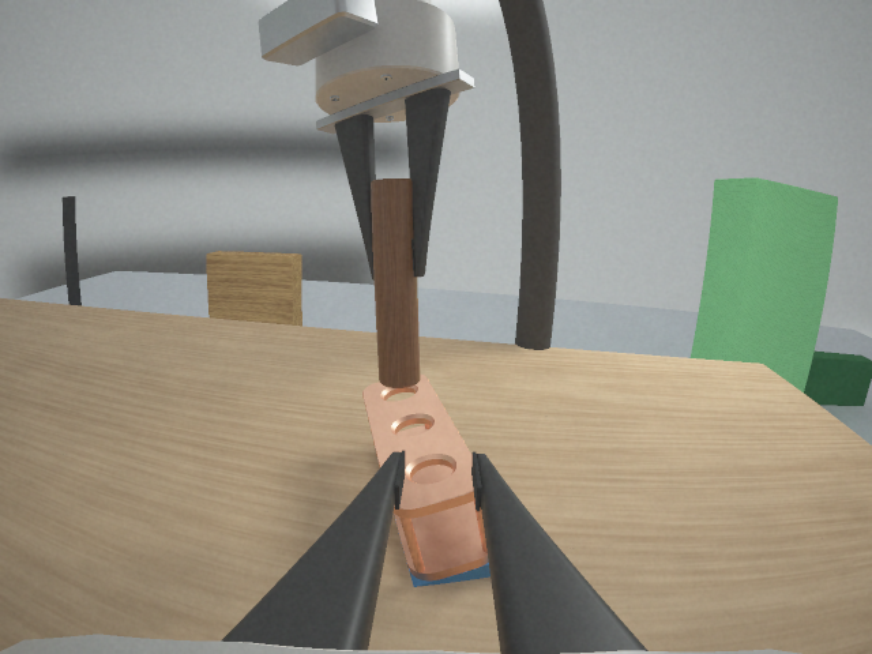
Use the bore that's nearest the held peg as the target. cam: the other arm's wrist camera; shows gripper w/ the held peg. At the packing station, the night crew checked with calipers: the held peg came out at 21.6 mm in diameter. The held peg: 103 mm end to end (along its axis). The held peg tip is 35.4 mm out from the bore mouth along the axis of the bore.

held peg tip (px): (399, 382)
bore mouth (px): (412, 424)
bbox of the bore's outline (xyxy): [394, 415, 431, 434]
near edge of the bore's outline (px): (414, 433)
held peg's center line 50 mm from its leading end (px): (395, 286)
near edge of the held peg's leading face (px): (401, 388)
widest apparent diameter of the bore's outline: 38 px
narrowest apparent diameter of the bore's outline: 18 px
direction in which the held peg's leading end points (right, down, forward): [0.02, 0.97, 0.22]
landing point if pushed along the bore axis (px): (413, 439)

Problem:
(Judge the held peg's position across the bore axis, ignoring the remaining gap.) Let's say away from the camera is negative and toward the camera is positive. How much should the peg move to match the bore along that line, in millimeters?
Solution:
-16.5 mm

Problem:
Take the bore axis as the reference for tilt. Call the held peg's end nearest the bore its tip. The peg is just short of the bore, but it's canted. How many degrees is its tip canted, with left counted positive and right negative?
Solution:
+9.7°

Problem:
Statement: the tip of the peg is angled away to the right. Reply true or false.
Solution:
false

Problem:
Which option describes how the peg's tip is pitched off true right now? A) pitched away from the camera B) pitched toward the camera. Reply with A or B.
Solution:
B
